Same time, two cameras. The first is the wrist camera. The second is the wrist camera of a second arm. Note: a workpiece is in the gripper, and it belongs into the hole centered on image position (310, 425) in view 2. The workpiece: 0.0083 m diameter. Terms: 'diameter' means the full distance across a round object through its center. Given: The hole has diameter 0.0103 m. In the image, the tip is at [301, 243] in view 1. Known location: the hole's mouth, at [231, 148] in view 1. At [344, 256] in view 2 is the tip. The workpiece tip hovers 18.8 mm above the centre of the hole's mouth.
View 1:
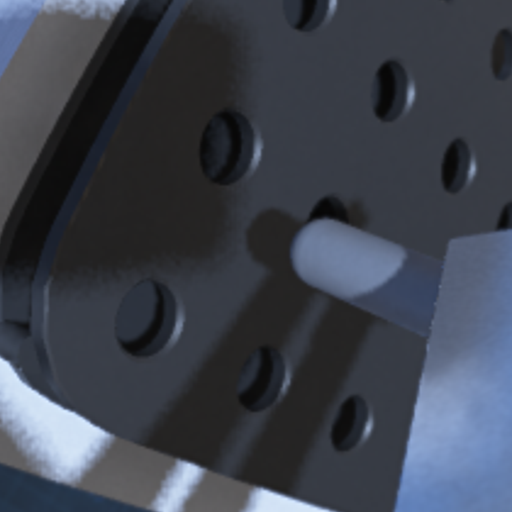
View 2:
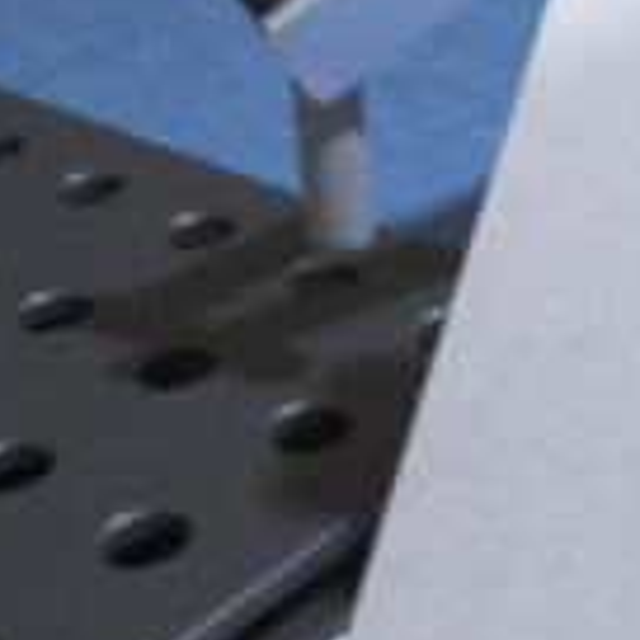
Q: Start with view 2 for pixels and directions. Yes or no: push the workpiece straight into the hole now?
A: No. Tilt the workpiece's rear end 4° left and 6° to the near side, pivoting on its tip. Move the workpiece 8.1 mm left and 7.0 mm to the near side. Then slide it straight in.

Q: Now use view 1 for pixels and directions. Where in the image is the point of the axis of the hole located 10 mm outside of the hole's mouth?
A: [282, 156]

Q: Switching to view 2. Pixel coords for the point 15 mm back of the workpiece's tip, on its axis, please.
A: [332, 142]

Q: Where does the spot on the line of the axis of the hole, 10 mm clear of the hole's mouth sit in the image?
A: [295, 359]

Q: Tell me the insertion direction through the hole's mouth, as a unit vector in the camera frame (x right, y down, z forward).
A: [0.06, 0.85, 0.52]

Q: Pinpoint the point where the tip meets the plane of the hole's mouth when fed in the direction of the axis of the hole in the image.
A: [368, 382]

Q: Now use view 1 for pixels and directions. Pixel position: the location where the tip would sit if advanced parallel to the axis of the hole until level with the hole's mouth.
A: [200, 219]

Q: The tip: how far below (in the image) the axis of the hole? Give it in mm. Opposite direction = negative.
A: 10.2

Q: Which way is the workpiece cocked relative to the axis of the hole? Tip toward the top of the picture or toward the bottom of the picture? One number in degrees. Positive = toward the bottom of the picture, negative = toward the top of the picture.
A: -7

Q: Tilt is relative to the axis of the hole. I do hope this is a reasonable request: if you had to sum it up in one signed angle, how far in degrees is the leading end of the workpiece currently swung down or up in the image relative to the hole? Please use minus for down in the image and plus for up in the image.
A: +7°

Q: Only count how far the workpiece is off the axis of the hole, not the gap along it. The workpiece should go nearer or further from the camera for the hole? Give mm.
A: Further, 3.0 mm.

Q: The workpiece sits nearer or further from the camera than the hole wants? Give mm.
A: Nearer, 3.0 mm.
